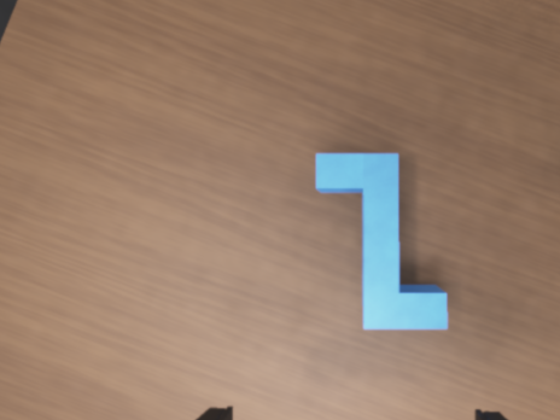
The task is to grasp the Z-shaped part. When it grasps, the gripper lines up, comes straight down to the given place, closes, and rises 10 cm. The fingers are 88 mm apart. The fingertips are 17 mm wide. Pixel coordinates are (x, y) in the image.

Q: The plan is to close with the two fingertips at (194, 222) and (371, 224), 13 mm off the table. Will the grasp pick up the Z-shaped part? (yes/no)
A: no
